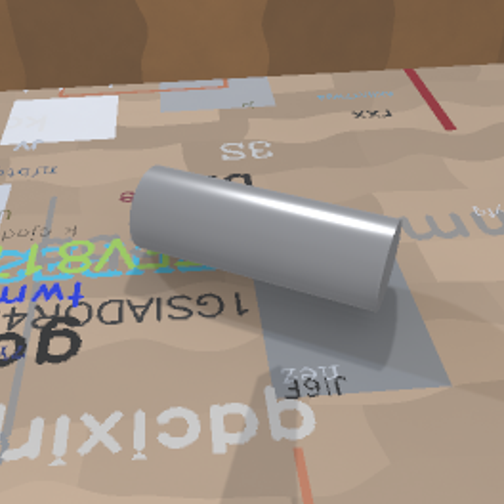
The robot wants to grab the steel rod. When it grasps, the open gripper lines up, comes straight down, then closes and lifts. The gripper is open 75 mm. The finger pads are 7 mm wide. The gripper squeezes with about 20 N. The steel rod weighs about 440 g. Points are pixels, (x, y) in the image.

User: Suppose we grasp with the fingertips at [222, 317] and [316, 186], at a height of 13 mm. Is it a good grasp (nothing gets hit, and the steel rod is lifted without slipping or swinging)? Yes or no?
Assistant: Yes
